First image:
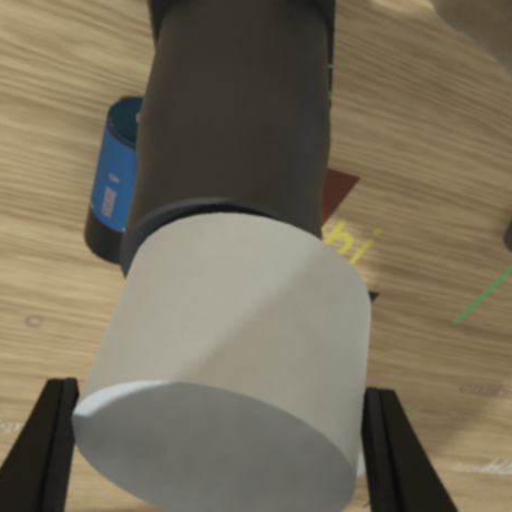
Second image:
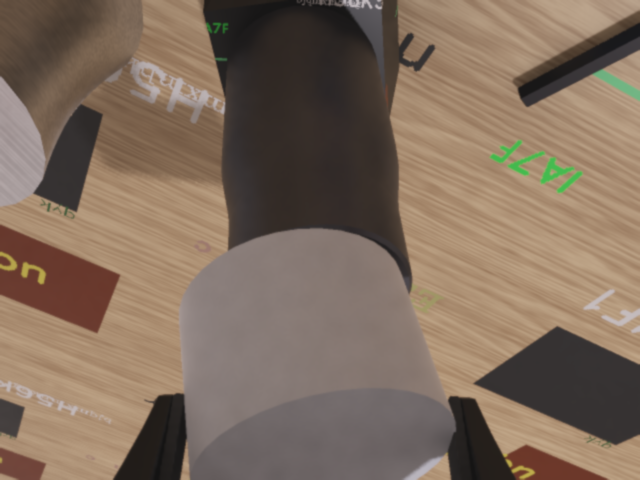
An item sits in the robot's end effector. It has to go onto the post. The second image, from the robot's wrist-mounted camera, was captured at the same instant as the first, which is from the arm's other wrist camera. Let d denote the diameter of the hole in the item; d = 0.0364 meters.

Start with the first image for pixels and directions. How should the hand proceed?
Tilt the item's rear end 8 deg right, pivoting on its leading end. Shift the item 5.2 mm left and 1.3 mm towards the camera. Then slide it straight on.
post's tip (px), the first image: (220, 272)
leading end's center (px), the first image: (248, 298)
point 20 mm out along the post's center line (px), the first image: (209, 373)
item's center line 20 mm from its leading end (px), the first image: (224, 401)
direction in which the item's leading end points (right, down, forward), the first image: [0.21, -0.69, 0.69]
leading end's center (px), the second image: (293, 307)
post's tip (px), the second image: (320, 292)
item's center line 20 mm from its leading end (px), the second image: (313, 403)
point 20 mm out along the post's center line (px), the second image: (327, 385)
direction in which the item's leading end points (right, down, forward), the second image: [-0.19, -0.72, 0.67]
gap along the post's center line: 4.0 mm
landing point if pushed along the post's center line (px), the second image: (292, 289)
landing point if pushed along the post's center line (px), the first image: (249, 280)

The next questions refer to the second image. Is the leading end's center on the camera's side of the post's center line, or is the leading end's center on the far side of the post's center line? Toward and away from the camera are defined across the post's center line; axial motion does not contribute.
camera's side

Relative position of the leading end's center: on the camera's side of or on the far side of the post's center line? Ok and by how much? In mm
1.4 mm to the camera's side
